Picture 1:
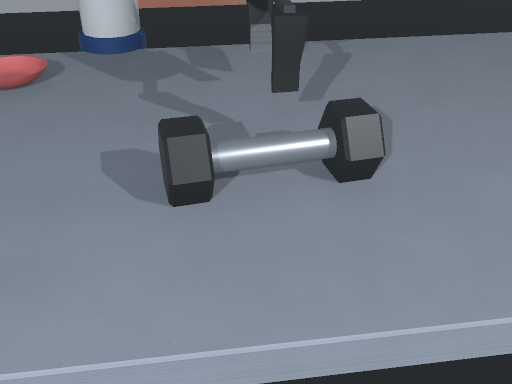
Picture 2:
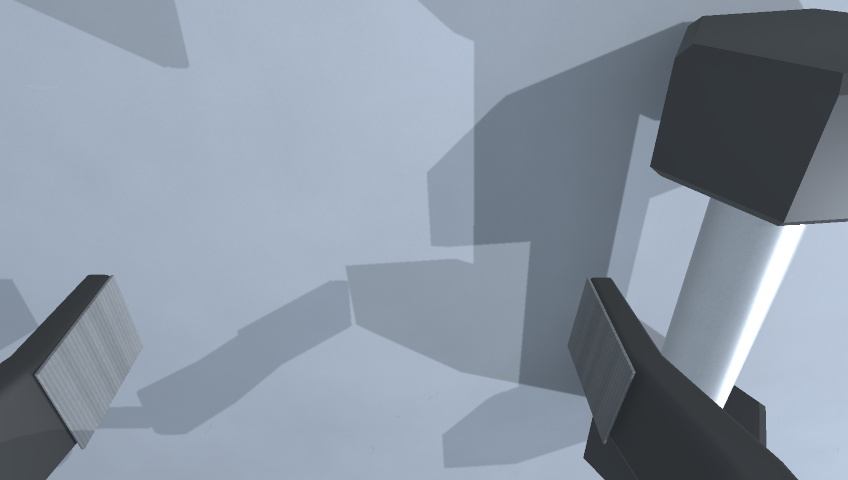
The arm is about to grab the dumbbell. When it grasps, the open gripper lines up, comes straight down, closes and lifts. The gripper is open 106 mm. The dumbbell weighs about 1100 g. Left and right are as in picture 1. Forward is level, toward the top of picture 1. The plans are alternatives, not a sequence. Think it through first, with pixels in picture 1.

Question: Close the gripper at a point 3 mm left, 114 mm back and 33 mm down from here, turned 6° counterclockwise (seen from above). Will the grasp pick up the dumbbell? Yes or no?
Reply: Open fingertips: (252, 130) and (293, 192)
Their height above the table: 22 mm
Way in: clear.
The fingers overlap it by 19 mm from their tips.
Width at the pads: 24 mm
Once gripped, the pads press on it head-on.
Weight: about 1100 g
Center of mass: (270, 150), 0 mm horizontally from the middle of where it's gripped
The pads can hold that.
Answer: Yes

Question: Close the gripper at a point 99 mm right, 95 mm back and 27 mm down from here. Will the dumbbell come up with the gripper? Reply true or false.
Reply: Open fingertips: (373, 114) and (425, 172)
Their height above the table: 27 mm
Way in: clear.
Between the pads: nothing. They close 7 mm to the side of it.
Answer: false
